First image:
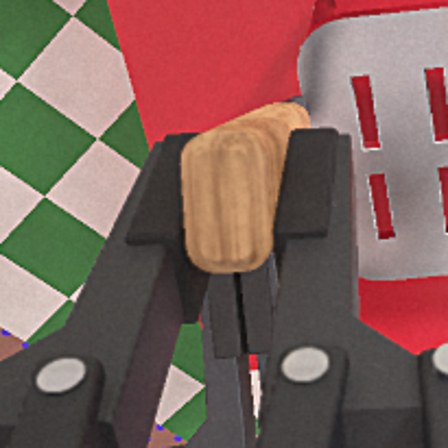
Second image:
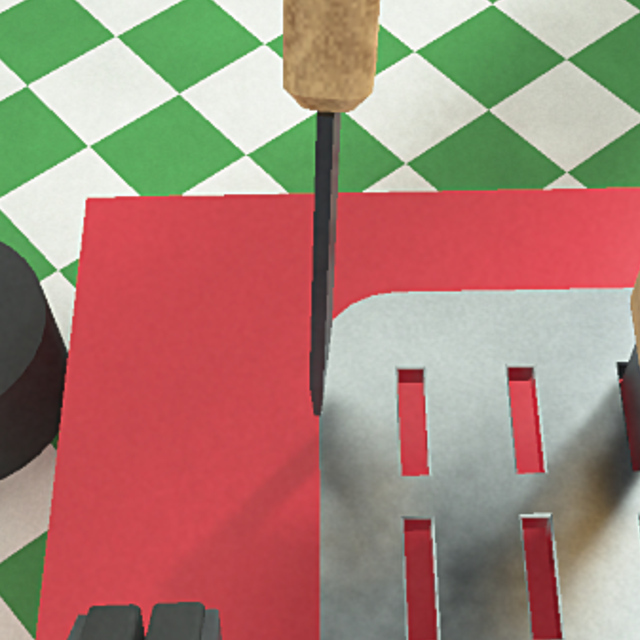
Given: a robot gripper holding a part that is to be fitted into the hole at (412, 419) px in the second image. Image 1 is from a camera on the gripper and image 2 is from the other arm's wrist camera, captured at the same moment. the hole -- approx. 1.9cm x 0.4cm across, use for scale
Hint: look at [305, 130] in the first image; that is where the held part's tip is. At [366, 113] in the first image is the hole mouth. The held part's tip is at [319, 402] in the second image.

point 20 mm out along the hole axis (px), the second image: [419, 333]
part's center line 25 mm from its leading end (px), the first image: [294, 140]
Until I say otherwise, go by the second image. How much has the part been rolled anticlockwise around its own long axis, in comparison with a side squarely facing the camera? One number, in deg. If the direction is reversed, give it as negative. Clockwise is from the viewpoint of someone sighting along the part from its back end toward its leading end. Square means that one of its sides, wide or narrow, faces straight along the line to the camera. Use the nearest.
-3
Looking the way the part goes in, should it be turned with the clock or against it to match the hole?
Against it
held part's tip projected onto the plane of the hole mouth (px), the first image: [307, 120]
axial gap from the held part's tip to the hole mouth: 4.8 mm
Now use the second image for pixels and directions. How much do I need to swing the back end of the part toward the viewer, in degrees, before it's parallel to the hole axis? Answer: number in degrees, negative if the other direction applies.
23
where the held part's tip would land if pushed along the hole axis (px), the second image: [320, 421]
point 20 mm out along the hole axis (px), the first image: [362, 155]
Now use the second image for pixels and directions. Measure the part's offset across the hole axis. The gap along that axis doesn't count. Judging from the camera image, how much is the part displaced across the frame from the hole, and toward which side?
13.9 mm toward the left
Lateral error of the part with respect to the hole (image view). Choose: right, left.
Left
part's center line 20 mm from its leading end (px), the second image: [323, 272]
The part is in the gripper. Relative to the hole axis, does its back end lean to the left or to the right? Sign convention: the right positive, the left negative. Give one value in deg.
3
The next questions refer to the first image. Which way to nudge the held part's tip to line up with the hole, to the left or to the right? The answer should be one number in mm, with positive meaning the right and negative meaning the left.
13.3
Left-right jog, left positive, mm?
-13.3 mm
